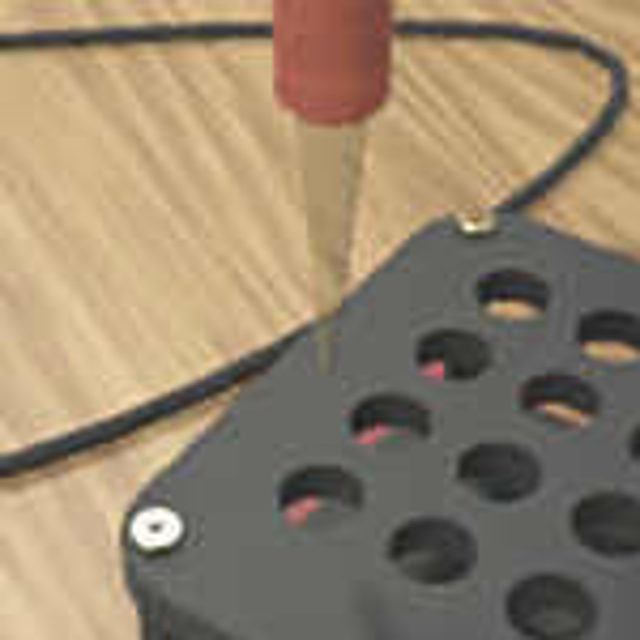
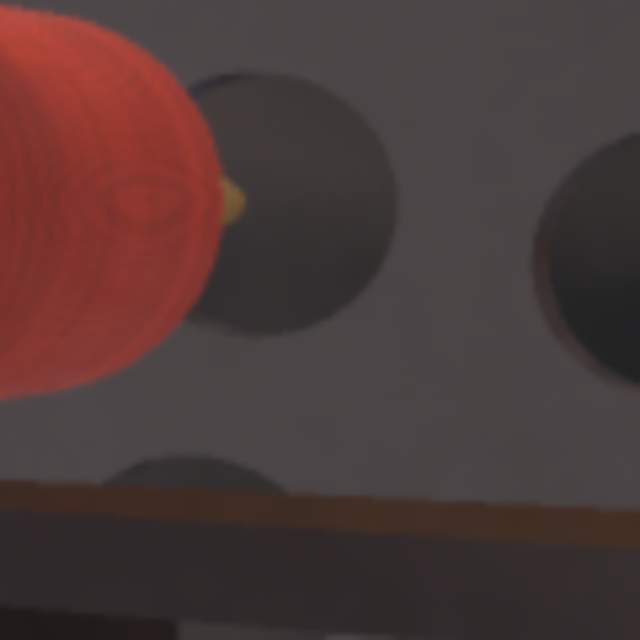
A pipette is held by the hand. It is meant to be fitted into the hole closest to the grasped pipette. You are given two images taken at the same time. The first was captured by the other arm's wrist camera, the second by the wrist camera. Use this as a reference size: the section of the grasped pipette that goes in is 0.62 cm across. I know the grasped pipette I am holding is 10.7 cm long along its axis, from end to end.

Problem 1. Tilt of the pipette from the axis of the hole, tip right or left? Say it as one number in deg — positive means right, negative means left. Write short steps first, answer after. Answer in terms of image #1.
Tip at (328, 368)
30 mm back along its center line: (332, 89)
If it were straight, that would be at (332, 89)
The difference has a component of 0.0 px left
At about 12.39 px/mm, that's 0.0 / 12.39 = 0.0 mm
Its rear end leans asin(0.0 / 30) = 0° that way
Answer: 0
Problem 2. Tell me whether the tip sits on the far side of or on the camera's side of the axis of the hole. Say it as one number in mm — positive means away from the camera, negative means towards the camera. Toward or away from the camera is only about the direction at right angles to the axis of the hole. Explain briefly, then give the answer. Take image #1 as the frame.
Tip at (328, 368), hole at (321, 495)
Gap along the axis ≈ 15.2 mm
Pushed straight in, it lands at (327, 485)
Its miss has a component of 10.1 px away from the camera
Scale that way ≈ 7.35 px/mm
Offset = 10.1 / 7.35 = 1.4 mm
Answer: 1.4
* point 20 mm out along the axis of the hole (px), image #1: (322, 338)
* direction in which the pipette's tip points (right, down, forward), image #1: [-0.02, 0.76, 0.64]
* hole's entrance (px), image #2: (252, 204)
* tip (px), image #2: (222, 202)
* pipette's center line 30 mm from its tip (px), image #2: (18, 202)
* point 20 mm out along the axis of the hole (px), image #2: (140, 204)
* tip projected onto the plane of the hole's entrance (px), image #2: (302, 202)
